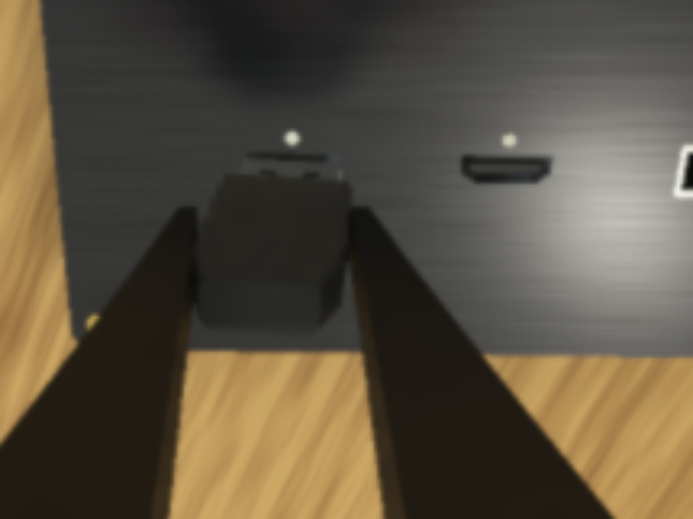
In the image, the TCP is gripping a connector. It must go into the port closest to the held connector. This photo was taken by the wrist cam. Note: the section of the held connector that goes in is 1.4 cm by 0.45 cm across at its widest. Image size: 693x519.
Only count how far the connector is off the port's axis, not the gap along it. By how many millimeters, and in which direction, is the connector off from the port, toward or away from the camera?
6.7 mm toward the camera
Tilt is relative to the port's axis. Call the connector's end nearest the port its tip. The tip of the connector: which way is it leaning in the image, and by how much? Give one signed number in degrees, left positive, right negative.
-6°
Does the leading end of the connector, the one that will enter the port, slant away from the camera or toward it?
toward
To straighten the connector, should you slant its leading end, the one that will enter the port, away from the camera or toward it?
away
